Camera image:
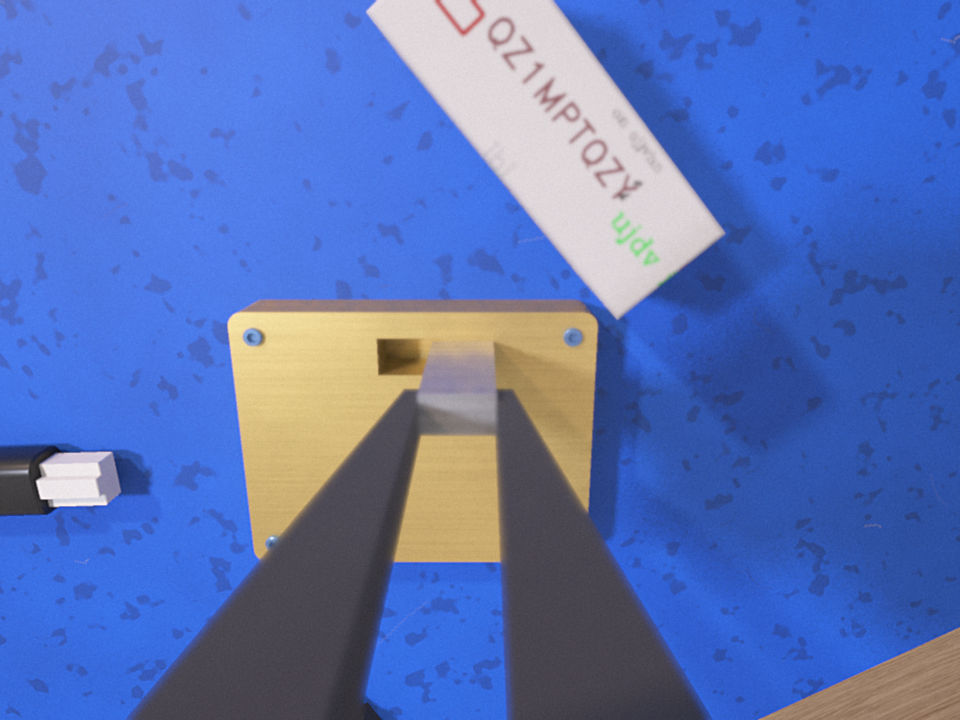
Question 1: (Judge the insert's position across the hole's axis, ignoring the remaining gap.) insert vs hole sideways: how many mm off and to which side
11.8 mm, right
